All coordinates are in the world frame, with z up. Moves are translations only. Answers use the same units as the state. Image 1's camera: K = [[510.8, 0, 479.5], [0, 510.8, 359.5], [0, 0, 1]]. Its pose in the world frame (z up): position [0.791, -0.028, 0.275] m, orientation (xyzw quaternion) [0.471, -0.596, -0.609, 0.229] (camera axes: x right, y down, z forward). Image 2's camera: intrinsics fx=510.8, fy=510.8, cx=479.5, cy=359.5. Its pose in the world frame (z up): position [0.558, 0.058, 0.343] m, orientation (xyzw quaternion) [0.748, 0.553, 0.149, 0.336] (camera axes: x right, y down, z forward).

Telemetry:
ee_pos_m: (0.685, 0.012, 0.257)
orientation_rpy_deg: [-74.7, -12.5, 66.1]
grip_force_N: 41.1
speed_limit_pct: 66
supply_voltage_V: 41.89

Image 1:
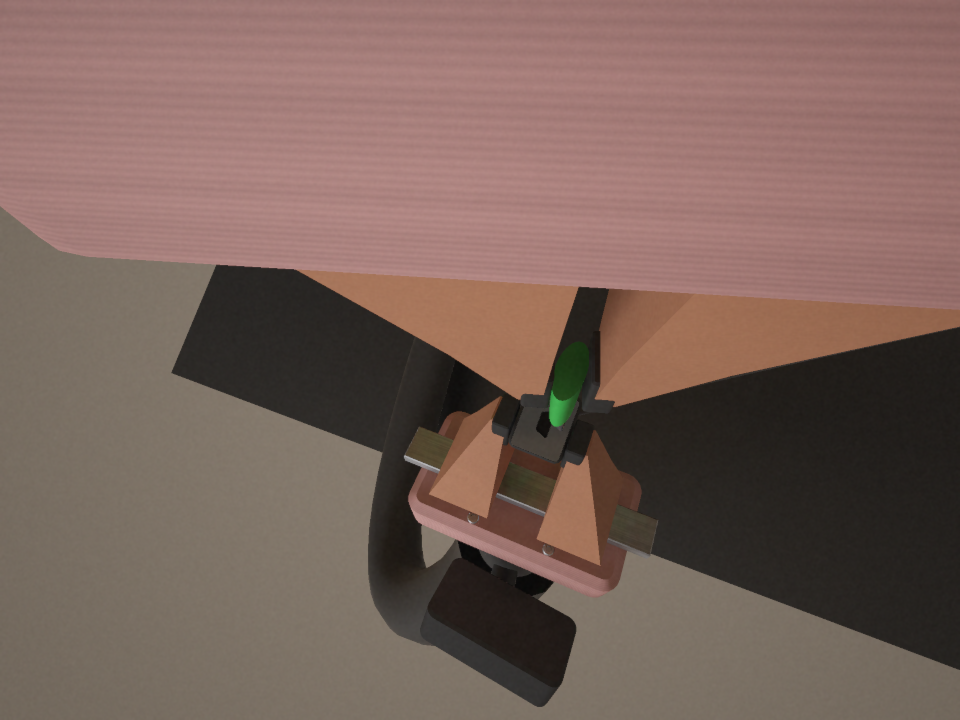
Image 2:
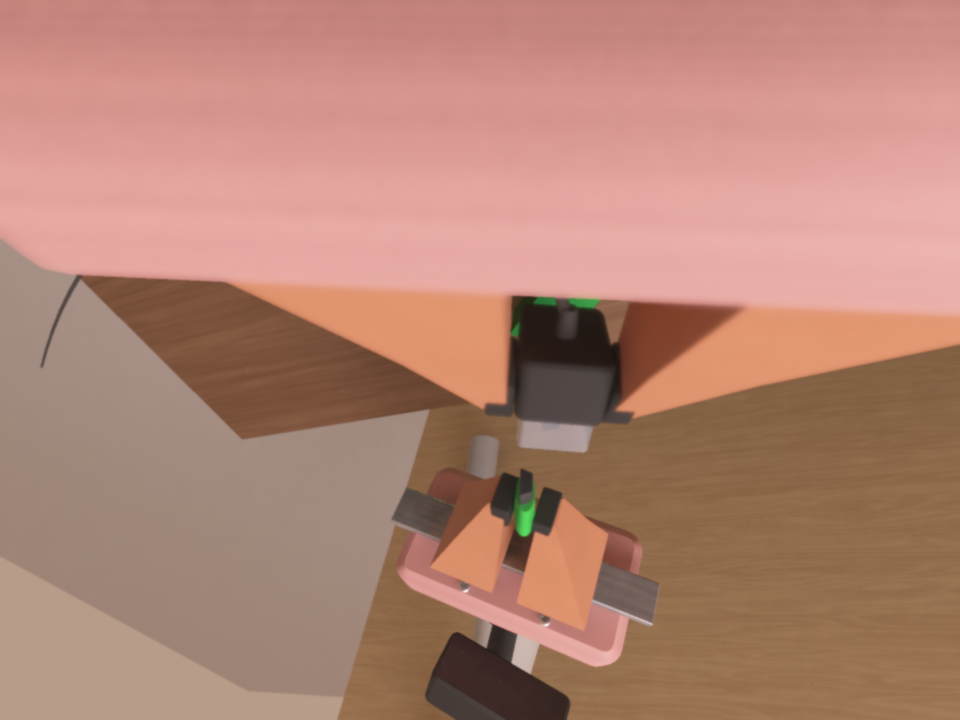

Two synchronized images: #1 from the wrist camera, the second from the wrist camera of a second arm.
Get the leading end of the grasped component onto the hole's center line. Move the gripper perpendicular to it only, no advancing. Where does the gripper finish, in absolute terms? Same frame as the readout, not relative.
(0.686, 0.015, 0.260)
